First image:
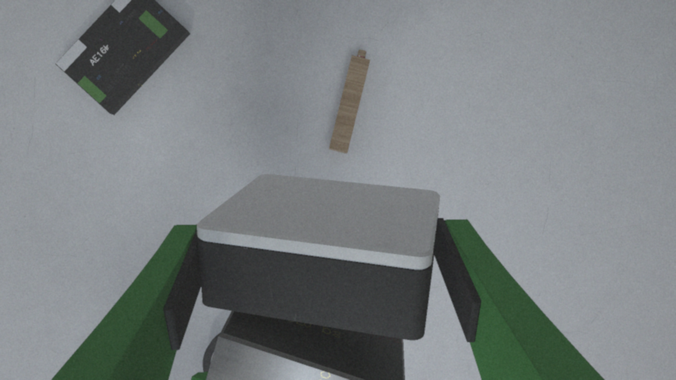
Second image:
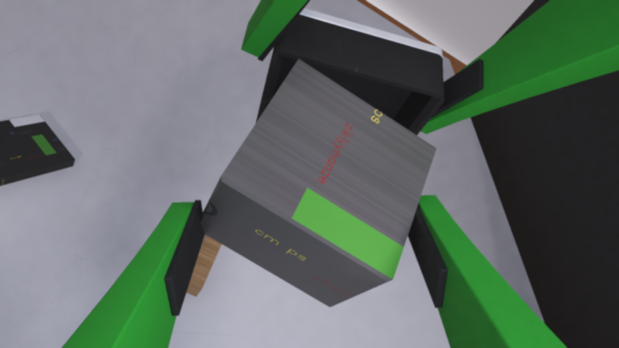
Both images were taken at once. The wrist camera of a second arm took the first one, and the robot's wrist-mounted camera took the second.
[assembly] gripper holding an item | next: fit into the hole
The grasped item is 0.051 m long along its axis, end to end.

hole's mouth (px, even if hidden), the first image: (327, 278)
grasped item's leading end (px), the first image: (322, 321)
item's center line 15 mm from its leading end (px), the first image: (308, 358)
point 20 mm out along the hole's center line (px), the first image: (326, 333)
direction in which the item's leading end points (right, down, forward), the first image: [0.30, -0.88, -0.36]
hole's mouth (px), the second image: (341, 115)
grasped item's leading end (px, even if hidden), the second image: (343, 133)
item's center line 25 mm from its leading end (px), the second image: (316, 185)
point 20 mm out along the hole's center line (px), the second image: (336, 159)
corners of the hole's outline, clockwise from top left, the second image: (282, 60), (432, 100), (387, 159), (263, 128)
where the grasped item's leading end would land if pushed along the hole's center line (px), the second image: (345, 107)
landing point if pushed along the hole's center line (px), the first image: (323, 287)
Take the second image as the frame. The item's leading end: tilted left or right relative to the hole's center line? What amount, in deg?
16° right
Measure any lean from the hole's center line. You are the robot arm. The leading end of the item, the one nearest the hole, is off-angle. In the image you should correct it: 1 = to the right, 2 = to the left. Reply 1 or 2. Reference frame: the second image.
2
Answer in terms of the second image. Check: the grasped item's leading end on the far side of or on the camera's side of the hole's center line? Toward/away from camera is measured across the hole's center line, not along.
camera's side
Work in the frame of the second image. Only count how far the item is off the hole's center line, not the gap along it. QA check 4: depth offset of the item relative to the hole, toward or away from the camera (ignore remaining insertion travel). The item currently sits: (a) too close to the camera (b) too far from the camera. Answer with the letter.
a
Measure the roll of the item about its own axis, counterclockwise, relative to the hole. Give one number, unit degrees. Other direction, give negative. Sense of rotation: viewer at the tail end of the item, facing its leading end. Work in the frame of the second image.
-8
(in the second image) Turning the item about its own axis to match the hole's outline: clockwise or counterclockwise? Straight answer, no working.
counterclockwise
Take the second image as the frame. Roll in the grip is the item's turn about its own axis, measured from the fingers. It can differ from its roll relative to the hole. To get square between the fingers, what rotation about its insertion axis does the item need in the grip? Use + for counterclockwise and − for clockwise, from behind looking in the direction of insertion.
24°
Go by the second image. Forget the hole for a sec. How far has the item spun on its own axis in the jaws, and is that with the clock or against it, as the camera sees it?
24 degrees with the clock
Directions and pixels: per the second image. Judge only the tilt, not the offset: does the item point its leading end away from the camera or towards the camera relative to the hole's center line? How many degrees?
5° away
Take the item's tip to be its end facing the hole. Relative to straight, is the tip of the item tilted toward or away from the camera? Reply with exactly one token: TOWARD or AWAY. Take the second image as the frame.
AWAY
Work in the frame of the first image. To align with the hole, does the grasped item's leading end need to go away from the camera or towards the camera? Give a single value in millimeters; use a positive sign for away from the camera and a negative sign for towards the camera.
5.0
